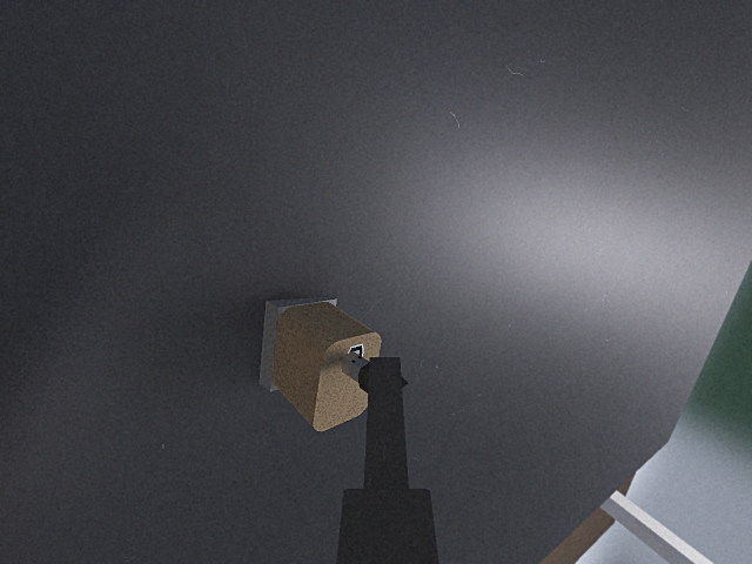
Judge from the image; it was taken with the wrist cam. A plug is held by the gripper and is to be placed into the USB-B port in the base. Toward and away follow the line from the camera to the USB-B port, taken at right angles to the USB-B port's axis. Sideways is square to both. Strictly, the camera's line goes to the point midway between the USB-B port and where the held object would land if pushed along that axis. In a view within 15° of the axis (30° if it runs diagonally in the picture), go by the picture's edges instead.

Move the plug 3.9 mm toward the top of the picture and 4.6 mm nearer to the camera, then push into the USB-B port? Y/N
No. That move goes the wrong way. Tilt the plug's tail end 3 degrees toward the bottom of the picture and 3 degrees nearer to the camera, pivoting on its tip. Roll it 14 degrees clockwise, as seen from its tail end. Move the plug 3.9 mm toward the top of the picture and 4.6 mm further from the camera. Then guide it straight in.
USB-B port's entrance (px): (355, 354)
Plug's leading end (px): (347, 360)
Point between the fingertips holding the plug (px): (384, 372)
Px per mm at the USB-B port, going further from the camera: 1.4
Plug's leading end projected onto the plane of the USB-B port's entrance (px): (344, 357)
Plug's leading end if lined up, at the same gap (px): (358, 356)
